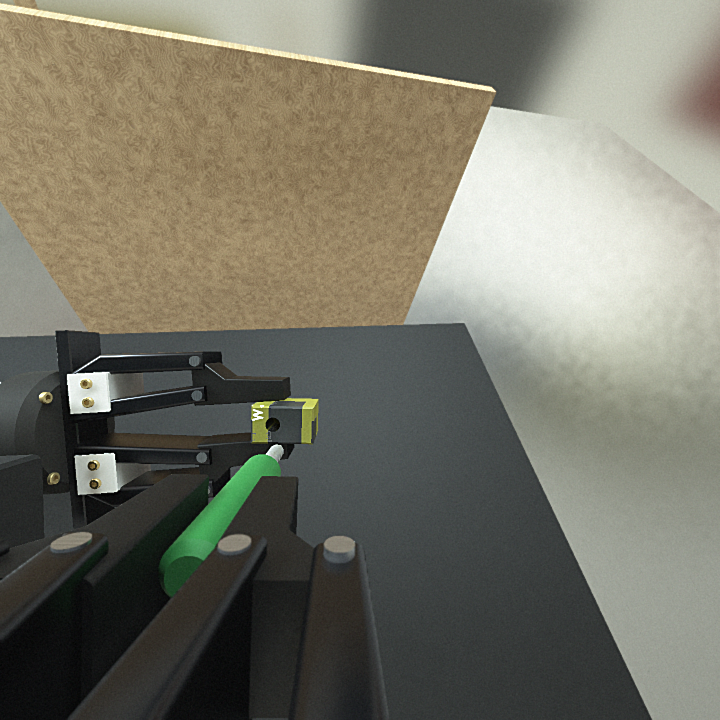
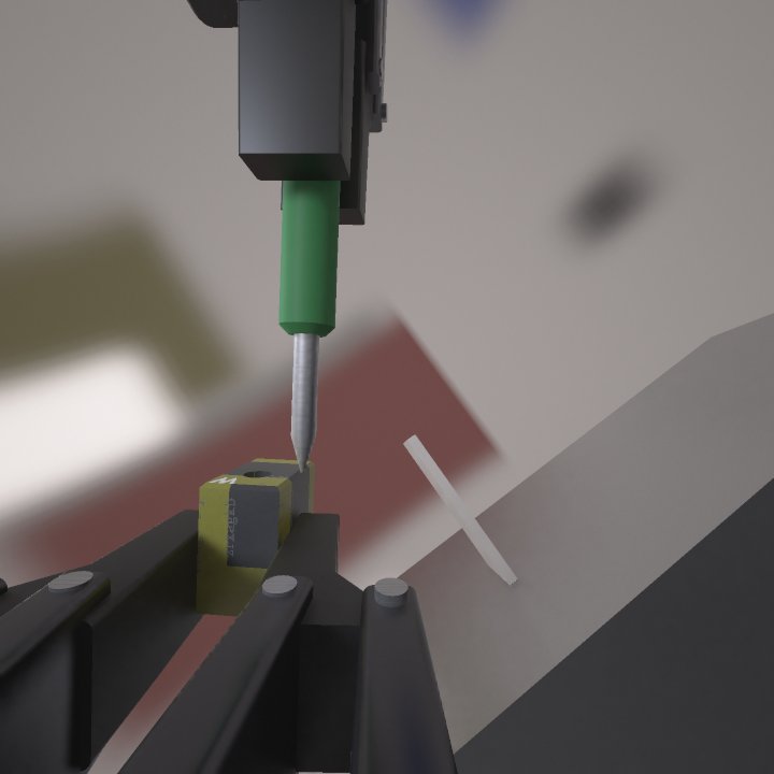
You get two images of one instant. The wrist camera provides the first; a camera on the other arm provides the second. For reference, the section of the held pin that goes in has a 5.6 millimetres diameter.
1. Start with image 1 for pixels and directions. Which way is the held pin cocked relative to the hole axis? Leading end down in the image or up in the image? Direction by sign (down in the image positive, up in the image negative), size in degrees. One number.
0.0

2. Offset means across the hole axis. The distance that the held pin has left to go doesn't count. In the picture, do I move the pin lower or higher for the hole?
Move it higher in the picture.
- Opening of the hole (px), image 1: (272, 424)
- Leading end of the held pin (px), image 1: (280, 445)
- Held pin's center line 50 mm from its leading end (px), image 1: (247, 493)
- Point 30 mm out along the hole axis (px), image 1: (254, 443)
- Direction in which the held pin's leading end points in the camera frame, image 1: [-0.05, -0.04, 1.00]
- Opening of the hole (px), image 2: (257, 474)
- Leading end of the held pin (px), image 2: (302, 472)
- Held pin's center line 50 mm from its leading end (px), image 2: (309, 250)
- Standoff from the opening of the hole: 0.2 mm
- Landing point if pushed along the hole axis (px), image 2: (302, 472)
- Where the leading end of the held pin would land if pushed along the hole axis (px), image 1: (280, 445)
